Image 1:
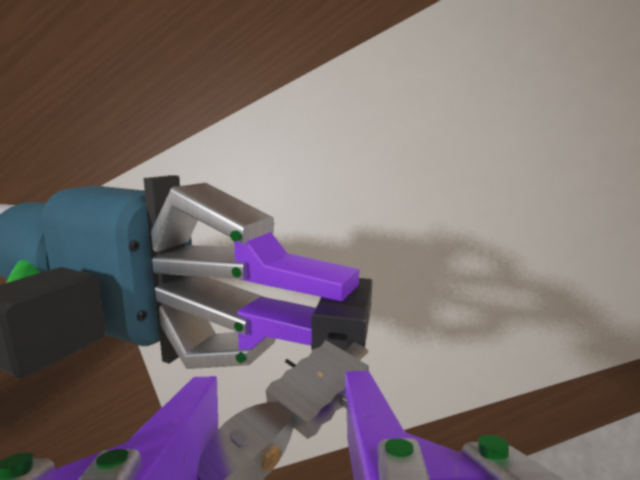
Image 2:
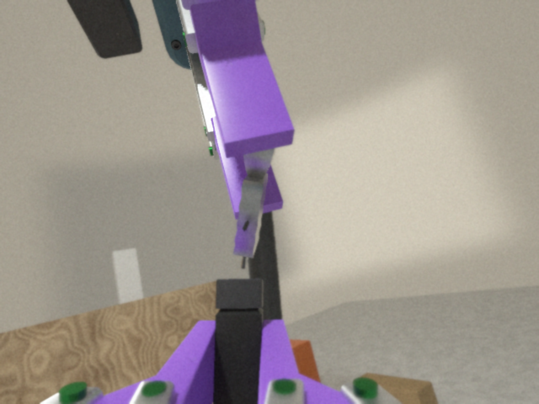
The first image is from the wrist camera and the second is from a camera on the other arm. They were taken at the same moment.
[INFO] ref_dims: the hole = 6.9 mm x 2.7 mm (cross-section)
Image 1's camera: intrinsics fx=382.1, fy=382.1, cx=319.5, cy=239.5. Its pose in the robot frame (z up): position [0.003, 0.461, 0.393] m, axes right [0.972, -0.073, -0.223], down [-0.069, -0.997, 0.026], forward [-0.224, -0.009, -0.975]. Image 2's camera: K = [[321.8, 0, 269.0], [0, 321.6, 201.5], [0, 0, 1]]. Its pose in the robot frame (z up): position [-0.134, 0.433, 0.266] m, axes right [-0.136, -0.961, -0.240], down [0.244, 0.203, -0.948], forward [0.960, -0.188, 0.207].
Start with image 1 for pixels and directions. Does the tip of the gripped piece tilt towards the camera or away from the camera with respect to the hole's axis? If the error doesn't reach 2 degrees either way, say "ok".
Towards
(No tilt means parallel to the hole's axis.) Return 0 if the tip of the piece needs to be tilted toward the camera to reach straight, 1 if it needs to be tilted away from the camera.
1
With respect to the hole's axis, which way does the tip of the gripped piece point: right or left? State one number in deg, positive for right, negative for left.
29
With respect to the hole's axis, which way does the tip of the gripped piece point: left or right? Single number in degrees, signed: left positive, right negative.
-29
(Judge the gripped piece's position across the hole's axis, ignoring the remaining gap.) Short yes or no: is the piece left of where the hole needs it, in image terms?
No
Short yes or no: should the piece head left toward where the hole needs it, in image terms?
Yes
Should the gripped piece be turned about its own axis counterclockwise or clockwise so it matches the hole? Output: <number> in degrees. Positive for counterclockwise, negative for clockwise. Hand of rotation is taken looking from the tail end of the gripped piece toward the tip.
3
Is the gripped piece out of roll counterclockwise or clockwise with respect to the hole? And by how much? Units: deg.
Clockwise, 3 degrees
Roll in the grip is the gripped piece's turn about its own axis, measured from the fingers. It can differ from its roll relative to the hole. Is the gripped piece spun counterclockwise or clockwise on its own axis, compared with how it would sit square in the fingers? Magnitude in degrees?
0 degrees
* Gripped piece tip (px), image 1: (361, 347)
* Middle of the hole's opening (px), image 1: (337, 336)
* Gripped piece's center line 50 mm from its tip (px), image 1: (234, 458)
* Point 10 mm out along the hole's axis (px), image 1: (333, 352)
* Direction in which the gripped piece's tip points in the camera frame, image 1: [0.67, -0.34, 0.66]
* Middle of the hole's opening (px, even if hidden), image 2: (241, 279)
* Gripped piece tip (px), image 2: (244, 265)
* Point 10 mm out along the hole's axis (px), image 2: (241, 249)
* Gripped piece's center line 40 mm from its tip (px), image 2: (259, 157)
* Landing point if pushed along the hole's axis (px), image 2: (243, 279)
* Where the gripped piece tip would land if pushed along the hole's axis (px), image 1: (362, 339)
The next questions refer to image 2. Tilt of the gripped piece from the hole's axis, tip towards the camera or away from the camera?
Away
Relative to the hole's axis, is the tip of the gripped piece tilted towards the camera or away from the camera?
Away
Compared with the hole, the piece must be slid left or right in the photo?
Left
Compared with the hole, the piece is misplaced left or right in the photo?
Right
